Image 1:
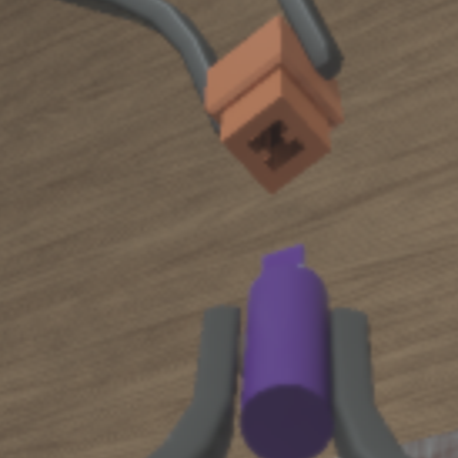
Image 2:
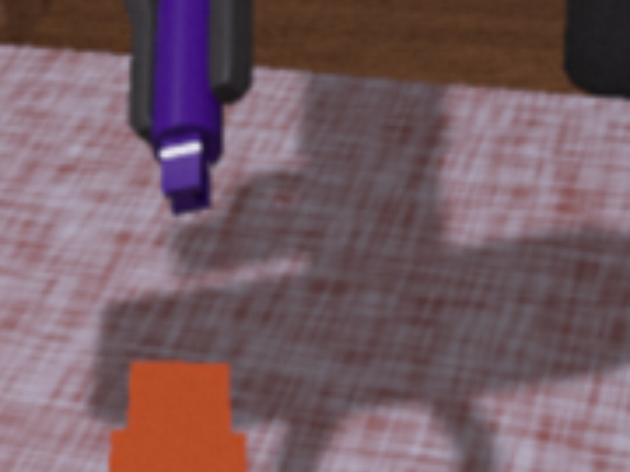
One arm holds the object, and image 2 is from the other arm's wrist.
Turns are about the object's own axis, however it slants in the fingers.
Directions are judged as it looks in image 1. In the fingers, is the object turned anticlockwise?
Yes
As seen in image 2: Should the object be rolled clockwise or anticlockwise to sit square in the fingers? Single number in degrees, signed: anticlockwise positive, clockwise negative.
+20.8
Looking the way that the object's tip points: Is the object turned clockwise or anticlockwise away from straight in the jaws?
Anticlockwise
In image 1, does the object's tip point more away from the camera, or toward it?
Away
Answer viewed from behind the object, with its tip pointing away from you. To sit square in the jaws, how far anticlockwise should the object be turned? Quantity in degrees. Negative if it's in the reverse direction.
-20.8
